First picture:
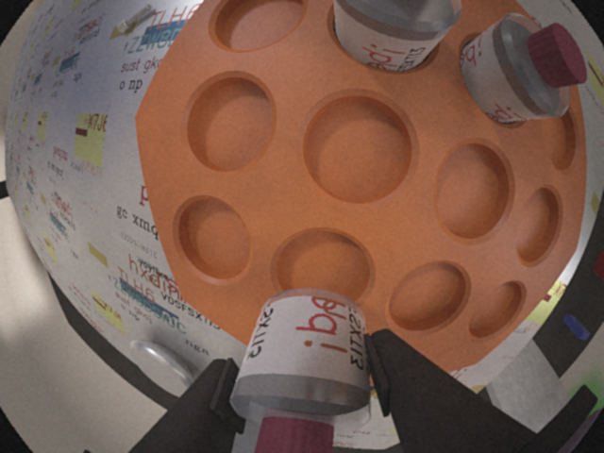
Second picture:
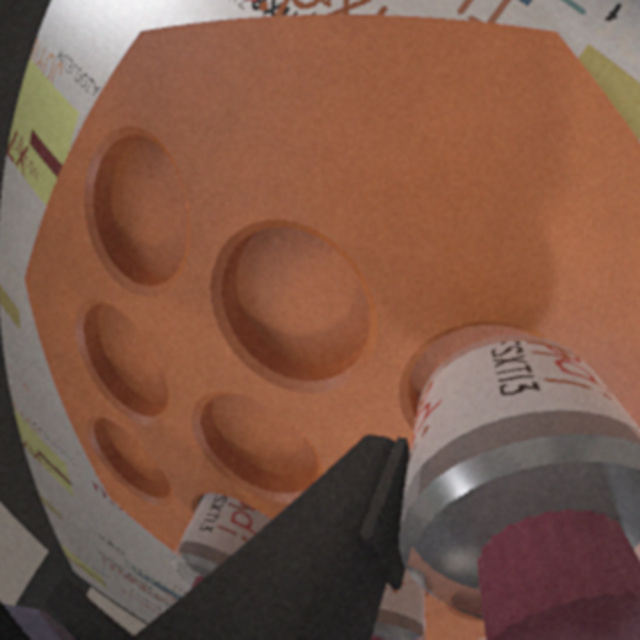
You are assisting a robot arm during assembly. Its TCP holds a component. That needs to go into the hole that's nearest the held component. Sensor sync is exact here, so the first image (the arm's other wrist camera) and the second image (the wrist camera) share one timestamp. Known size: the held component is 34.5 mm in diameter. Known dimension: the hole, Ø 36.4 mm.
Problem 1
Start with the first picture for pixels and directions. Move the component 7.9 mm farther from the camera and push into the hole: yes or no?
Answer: No. That move goes the wrong way. Swing the component's tail end 3.2° left and 7.8° closer to the camera, pivoting on its leading end. Move the component 7.9 mm closer to the camera. Then slide it straight in.

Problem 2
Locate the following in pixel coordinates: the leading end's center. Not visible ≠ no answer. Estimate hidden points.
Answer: (312, 321)

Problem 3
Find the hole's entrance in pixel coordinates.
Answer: (321, 278)

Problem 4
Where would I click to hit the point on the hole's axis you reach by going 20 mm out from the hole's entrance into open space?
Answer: (315, 312)

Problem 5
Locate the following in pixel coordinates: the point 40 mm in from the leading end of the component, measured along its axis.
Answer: (295, 441)

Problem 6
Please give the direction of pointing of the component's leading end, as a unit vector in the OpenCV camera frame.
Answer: [0.12, -0.44, 0.89]

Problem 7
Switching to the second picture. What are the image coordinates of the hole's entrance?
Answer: (488, 399)

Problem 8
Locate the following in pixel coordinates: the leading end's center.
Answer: (512, 416)

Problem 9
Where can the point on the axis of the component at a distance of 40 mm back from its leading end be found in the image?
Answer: (562, 588)

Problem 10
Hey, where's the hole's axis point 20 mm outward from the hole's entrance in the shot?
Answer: (497, 460)

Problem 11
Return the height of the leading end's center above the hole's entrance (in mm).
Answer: 15.6 mm

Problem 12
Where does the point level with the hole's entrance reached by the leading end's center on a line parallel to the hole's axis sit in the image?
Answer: (502, 372)

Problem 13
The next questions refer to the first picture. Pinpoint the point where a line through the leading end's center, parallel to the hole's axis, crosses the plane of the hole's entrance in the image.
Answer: (317, 294)
